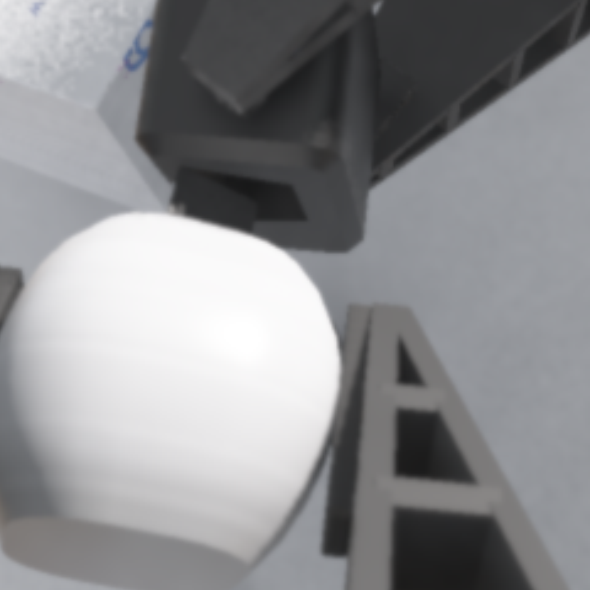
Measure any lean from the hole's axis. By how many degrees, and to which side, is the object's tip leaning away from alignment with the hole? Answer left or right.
4.4 degrees, right
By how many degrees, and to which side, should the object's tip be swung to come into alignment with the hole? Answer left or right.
4.4 degrees, left
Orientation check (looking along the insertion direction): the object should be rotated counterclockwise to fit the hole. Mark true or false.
True
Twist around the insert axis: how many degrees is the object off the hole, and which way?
19.5°, clockwise
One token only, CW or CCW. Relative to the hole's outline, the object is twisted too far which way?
CW
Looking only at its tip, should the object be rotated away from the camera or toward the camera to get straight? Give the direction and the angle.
Toward the camera, 16.7°
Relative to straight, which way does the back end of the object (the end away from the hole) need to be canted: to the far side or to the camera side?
Far side
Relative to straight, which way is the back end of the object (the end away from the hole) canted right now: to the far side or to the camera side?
Camera side
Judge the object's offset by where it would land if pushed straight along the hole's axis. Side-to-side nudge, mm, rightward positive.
4.4 mm
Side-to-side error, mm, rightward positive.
-4.4 mm
